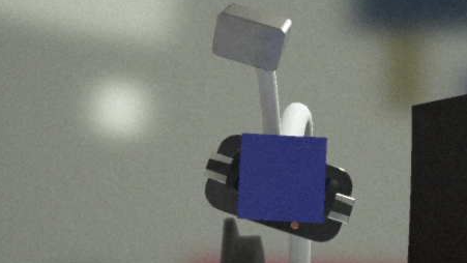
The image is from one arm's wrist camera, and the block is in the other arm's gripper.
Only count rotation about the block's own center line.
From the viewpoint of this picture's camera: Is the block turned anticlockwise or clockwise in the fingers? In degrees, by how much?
15° anticlockwise
